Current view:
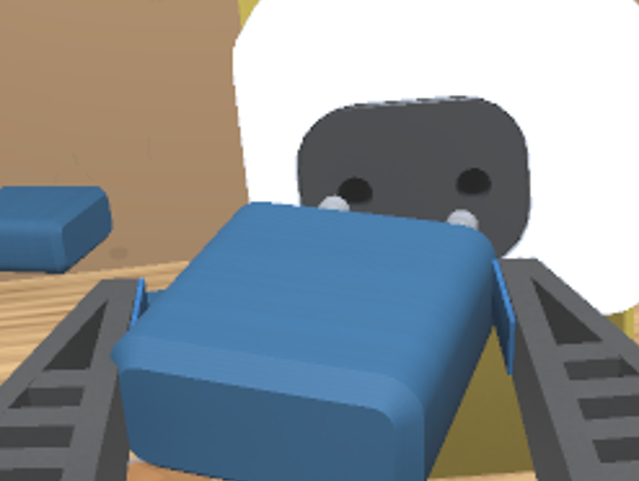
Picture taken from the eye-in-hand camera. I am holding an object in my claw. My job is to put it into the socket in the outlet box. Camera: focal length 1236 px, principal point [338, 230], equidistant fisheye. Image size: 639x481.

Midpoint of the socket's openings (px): [414, 189]
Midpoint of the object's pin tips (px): [399, 215]
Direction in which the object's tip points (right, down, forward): [0.32, -0.43, 0.85]
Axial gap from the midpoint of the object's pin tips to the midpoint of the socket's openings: 20 mm
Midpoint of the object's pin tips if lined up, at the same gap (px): [417, 234]
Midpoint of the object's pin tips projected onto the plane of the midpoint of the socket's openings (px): [398, 171]
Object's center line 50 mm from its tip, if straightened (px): [402, 379]
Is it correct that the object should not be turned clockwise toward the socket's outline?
Yes
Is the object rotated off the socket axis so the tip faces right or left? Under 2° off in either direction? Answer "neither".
Right
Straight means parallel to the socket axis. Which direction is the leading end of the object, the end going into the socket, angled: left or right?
right
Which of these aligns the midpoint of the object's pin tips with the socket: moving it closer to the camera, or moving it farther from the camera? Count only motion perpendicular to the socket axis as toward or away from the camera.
Farther
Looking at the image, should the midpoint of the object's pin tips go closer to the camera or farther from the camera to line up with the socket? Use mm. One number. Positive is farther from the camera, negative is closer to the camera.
3
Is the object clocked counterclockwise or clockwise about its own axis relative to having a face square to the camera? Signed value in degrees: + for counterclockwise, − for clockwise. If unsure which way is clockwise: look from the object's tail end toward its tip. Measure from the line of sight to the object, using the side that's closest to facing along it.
30
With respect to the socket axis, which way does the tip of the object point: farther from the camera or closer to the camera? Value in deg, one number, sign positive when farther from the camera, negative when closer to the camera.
-5
